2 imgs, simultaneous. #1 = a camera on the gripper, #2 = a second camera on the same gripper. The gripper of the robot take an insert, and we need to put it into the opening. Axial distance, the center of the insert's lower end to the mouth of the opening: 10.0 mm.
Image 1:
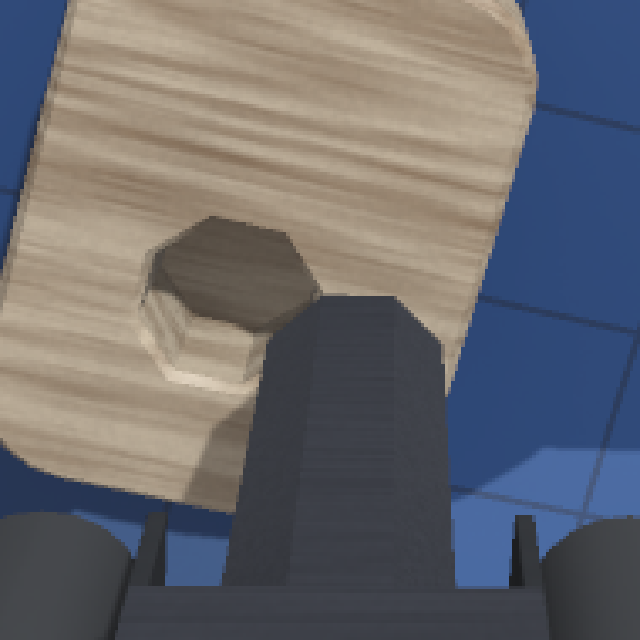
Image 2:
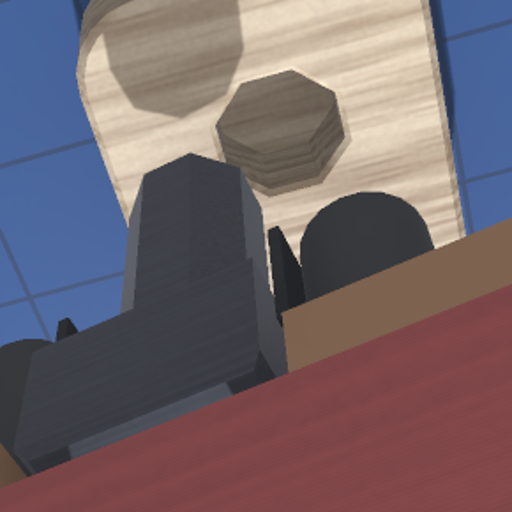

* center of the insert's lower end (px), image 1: x=353, y=374
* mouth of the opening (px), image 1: x=226, y=306
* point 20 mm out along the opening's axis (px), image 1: x=183, y=438
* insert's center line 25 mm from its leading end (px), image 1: x=338, y=603
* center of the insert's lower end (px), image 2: x=195, y=213
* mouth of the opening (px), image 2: x=281, y=133
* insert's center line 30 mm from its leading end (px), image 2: x=195, y=356
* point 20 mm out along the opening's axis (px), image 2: x=299, y=213
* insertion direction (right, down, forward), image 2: [-0.04, -0.59, 0.80]
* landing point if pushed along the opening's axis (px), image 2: x=192, y=174
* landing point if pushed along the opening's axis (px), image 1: x=360, y=314

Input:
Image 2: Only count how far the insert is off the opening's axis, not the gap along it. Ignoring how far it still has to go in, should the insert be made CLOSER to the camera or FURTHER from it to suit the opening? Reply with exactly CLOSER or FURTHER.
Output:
CLOSER

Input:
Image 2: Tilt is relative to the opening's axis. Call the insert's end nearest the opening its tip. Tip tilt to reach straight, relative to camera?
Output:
2° toward the camera.

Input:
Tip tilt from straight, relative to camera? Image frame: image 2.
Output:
2° away from the camera.
